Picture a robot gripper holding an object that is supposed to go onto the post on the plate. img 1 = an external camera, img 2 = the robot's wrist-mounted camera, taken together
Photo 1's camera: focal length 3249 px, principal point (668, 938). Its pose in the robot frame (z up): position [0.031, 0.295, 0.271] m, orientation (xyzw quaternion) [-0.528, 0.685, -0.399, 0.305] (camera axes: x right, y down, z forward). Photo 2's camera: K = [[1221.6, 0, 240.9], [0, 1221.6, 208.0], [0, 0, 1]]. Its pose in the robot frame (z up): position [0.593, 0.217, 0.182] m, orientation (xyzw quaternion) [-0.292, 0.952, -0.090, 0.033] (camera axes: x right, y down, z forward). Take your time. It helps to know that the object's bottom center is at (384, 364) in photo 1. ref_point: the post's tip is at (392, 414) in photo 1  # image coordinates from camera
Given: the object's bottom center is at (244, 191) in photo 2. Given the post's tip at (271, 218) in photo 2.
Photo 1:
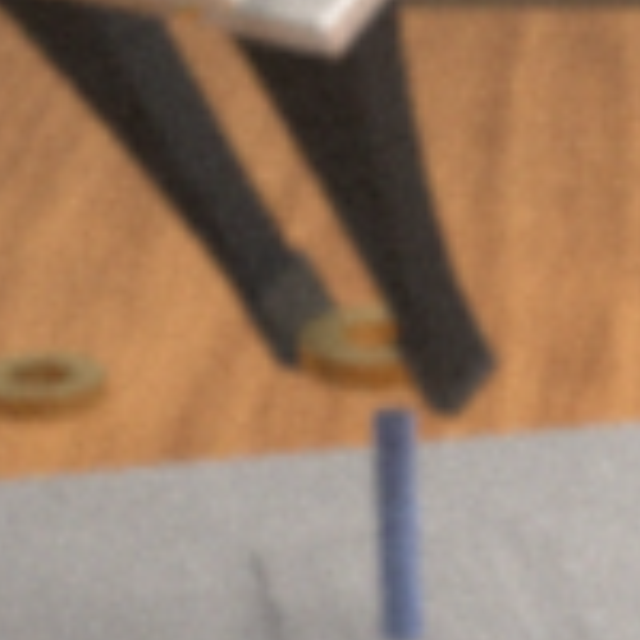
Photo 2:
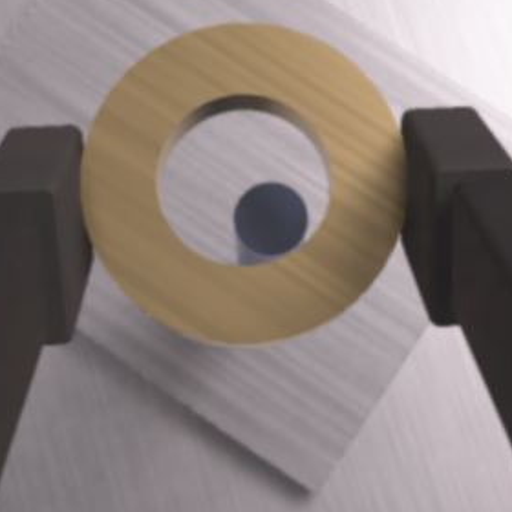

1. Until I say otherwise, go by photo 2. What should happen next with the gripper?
It's lined up and straight, so push it straight on.

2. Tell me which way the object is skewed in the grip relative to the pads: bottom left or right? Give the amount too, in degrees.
0°
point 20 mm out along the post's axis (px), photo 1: (388, 311)
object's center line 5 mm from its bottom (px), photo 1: (383, 338)
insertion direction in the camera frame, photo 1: [0.00, 0.87, 0.50]
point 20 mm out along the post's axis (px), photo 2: (273, 178)
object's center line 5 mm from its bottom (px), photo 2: (244, 181)
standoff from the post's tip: 8.9 mm
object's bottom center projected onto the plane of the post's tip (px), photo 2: (245, 208)
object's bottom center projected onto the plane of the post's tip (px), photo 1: (386, 409)
